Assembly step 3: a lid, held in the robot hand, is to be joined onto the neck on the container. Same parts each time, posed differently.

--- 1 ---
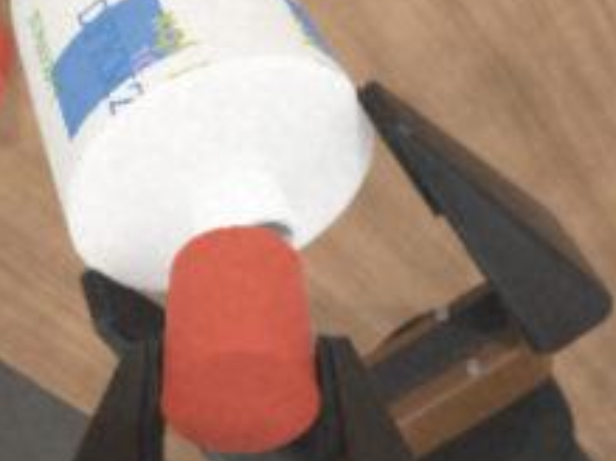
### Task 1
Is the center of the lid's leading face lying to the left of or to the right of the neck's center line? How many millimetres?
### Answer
5.4 mm left
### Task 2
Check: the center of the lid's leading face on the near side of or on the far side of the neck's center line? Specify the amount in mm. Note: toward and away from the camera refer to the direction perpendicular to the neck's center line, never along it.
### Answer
2.7 mm to the near side
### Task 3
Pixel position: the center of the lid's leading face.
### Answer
(236,277)
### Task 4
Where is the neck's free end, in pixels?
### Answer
(255,250)
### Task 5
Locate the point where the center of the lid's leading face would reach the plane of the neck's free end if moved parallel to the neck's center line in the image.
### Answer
(226,255)

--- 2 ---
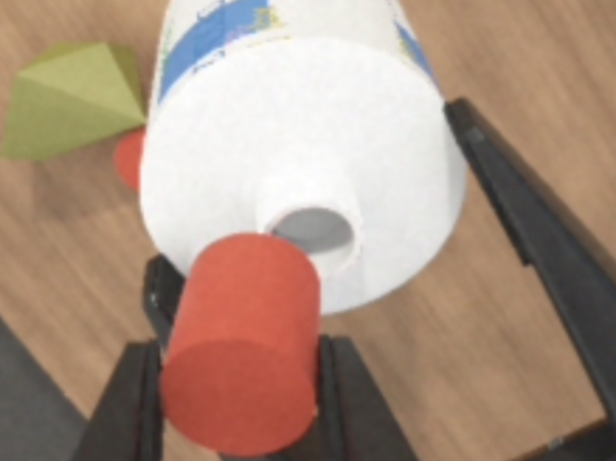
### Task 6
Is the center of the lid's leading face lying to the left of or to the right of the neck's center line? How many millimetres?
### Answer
11.7 mm left
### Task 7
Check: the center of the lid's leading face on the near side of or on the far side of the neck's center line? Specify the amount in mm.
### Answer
8.0 mm to the far side
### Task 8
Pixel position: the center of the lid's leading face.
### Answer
(254,288)
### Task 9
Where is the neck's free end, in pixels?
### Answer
(311,242)
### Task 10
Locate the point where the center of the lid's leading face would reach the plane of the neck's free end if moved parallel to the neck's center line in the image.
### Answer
(253,280)

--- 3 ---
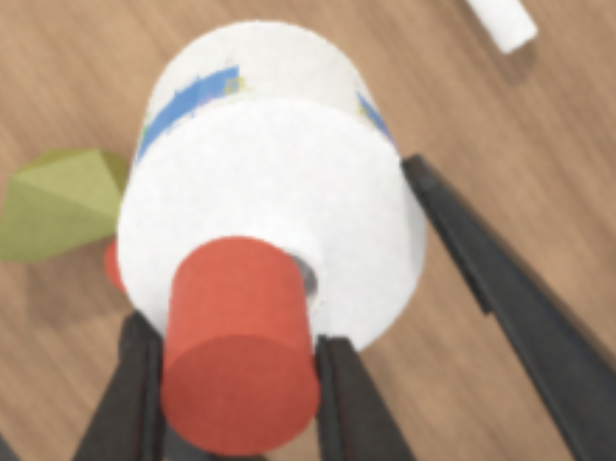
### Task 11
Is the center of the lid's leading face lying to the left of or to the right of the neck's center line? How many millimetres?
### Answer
7.7 mm left
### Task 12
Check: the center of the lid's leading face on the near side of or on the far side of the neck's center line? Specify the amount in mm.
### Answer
2.5 mm to the near side
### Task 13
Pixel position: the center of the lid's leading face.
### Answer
(237,292)
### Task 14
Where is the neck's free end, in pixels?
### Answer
(277,288)
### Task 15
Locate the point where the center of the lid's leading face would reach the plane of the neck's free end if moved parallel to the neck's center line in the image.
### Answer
(237,280)
